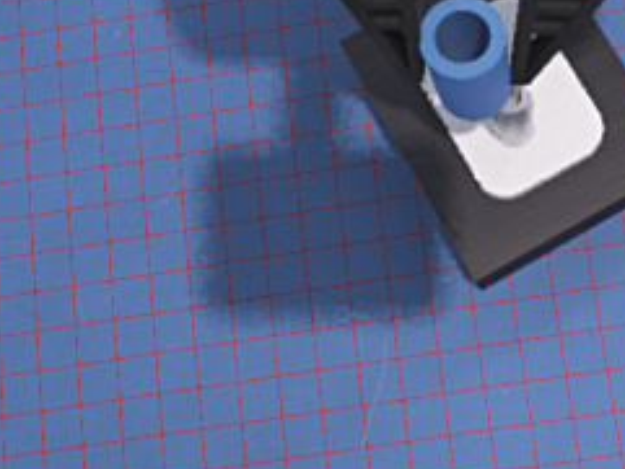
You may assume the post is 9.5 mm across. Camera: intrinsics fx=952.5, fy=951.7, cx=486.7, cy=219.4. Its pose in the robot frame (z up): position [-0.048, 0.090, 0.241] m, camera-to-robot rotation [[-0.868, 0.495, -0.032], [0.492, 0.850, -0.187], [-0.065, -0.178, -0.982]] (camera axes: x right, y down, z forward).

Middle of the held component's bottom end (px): (474, 85)
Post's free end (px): (510, 96)
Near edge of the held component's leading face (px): (481, 121)
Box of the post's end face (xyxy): [492, 79, 528, 113]
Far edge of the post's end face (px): (507, 79)
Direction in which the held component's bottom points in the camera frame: [0.07, 0.18, 0.98]
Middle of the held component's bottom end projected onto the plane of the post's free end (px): (477, 96)
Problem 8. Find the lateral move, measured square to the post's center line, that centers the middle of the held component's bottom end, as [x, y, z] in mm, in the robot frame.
[-6.0, 3.4, 0.0]
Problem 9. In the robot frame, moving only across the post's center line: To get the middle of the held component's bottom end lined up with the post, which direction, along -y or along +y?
+y
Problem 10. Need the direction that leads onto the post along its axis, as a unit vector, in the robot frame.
[0.00, 0.00, -1.00]
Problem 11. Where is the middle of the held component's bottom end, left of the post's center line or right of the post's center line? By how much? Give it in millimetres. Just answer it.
Left, 6.8 mm
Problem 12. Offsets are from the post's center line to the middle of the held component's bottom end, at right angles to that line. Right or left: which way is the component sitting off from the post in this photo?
left
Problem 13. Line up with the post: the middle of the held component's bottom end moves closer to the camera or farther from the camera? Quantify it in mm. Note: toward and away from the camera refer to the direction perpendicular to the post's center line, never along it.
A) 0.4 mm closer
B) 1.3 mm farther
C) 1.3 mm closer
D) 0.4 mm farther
C
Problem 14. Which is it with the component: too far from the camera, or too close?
Too far from the camera, 1.3 mm.
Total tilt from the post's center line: 0 degrees
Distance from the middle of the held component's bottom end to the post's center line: 6.9 mm
